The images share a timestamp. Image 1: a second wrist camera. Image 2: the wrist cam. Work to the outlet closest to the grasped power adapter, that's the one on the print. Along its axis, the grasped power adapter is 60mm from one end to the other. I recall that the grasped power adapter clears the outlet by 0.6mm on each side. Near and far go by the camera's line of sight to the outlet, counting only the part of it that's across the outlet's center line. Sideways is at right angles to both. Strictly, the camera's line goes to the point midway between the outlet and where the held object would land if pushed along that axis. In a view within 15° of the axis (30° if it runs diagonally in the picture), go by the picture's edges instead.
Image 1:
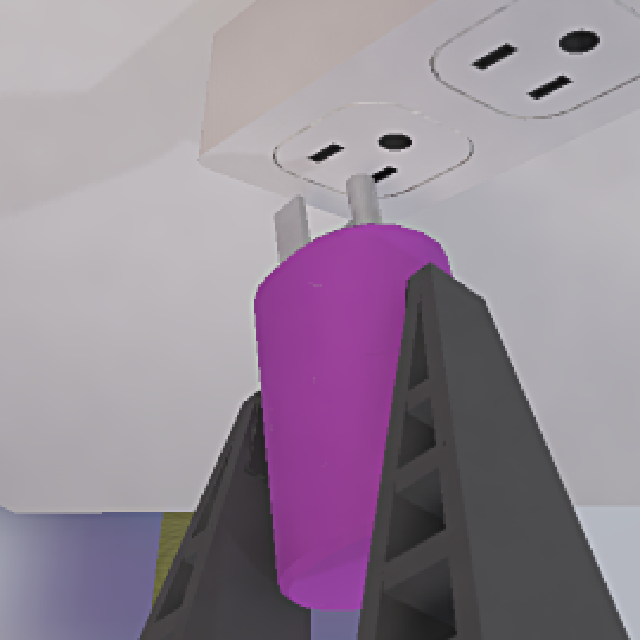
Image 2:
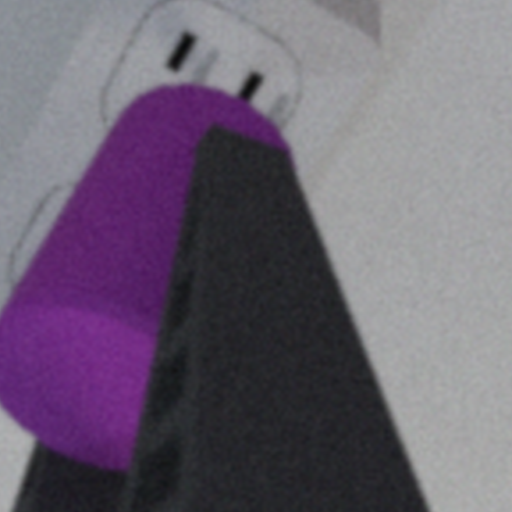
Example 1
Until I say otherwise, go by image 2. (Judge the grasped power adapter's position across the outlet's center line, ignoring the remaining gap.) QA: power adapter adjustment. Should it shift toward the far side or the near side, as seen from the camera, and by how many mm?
Far side, 4.0 mm
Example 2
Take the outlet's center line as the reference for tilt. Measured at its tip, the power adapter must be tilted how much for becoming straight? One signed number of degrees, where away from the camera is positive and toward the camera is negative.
+16°
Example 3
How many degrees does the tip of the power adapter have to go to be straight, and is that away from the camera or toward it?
16°, away from the camera
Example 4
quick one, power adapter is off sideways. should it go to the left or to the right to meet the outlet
to the left
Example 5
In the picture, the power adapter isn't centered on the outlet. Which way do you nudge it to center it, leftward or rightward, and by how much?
Leftward, 4.6 mm
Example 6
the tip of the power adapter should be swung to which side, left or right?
left
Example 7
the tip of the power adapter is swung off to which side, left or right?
right
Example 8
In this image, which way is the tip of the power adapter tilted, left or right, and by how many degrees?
Right, 2 degrees
